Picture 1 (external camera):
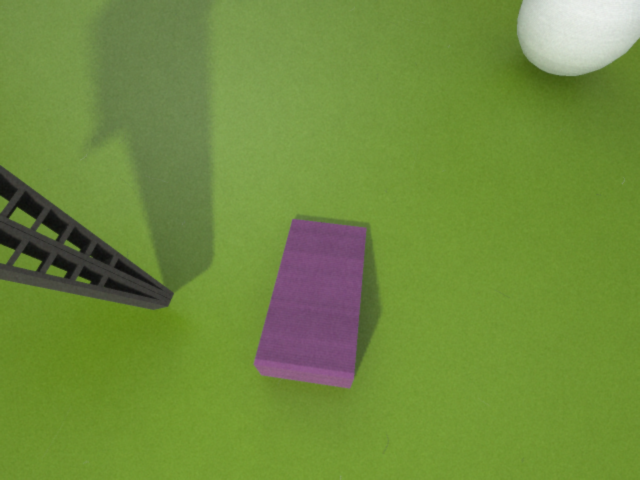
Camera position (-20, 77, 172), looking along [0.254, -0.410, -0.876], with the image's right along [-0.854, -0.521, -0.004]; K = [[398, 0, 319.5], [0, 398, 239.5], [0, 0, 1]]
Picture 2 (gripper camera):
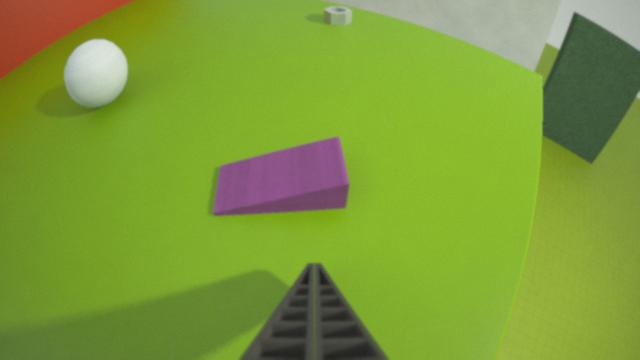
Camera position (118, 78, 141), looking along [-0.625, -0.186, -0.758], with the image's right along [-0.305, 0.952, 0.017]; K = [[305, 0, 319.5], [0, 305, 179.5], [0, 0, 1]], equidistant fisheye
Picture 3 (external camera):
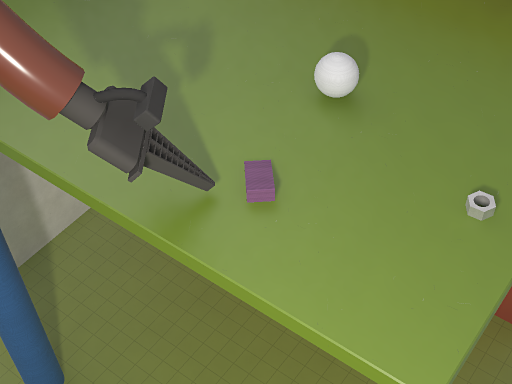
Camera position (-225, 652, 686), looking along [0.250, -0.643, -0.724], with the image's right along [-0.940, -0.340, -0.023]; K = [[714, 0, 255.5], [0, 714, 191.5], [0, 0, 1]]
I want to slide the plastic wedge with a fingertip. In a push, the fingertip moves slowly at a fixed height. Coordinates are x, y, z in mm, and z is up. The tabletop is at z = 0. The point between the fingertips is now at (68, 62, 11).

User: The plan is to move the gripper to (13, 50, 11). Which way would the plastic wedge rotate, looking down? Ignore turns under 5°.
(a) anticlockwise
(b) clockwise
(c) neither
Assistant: a

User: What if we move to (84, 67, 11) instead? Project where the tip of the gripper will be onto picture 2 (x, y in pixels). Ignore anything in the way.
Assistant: (313, 315)
